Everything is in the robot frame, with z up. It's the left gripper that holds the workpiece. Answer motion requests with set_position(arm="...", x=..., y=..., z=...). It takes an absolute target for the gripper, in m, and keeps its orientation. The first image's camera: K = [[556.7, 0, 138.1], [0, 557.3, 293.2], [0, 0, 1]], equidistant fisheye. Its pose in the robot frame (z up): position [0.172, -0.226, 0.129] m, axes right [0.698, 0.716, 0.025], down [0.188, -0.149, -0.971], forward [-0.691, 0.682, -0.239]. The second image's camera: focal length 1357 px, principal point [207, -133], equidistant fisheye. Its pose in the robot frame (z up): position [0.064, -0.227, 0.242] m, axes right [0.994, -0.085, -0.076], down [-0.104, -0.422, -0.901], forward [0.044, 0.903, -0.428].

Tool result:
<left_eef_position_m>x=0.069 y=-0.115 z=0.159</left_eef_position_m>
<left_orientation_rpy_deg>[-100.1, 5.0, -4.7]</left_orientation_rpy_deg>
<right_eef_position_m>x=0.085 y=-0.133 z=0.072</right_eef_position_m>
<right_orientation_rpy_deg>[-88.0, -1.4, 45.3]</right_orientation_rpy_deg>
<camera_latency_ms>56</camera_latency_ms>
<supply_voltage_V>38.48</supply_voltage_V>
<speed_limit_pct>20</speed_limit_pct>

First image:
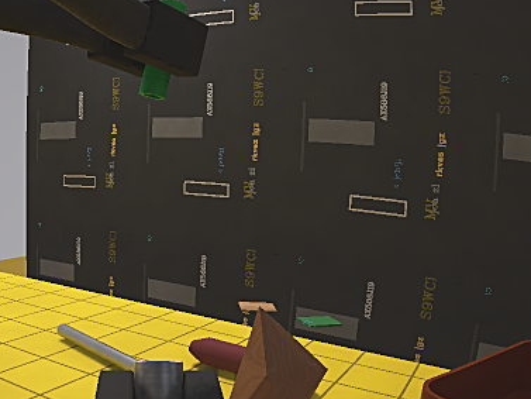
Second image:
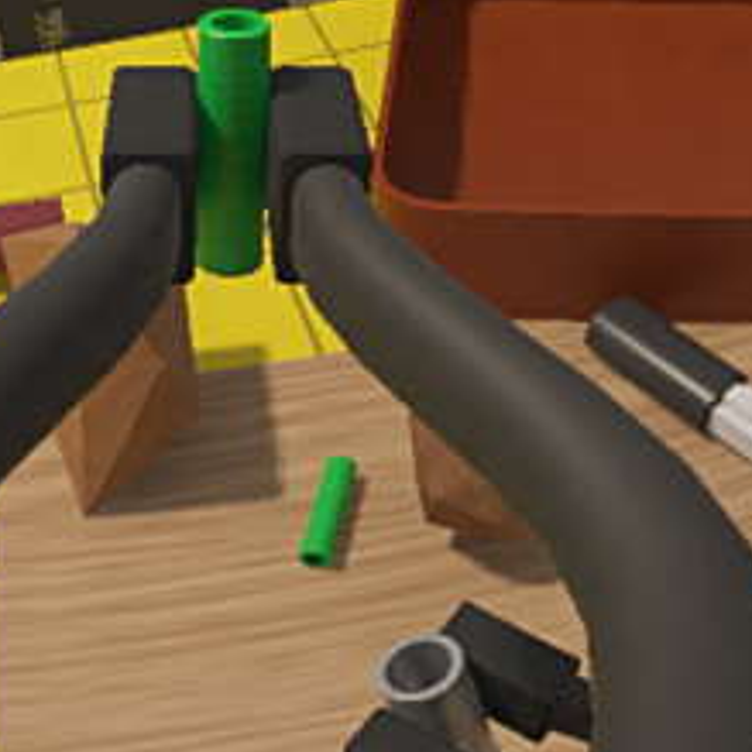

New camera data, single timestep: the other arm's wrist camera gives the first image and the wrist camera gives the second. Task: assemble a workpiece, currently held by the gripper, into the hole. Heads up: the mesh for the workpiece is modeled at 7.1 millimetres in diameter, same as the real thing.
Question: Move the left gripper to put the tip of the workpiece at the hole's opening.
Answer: set_position(arm="left", x=0.088, y=-0.129, z=0.095)
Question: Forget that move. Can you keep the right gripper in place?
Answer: set_position(arm="right", x=0.085, y=-0.133, z=0.072)
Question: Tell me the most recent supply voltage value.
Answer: 38.48 V
